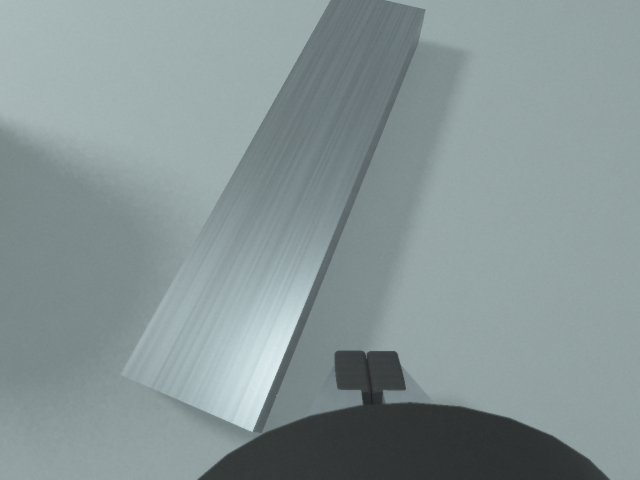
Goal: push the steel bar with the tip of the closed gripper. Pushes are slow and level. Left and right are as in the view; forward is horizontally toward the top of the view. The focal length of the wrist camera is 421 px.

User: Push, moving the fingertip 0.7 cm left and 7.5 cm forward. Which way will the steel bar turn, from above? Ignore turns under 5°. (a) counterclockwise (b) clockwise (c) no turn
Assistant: c

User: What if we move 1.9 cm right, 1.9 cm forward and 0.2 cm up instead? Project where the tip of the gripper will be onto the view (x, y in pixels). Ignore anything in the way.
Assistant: (429, 302)
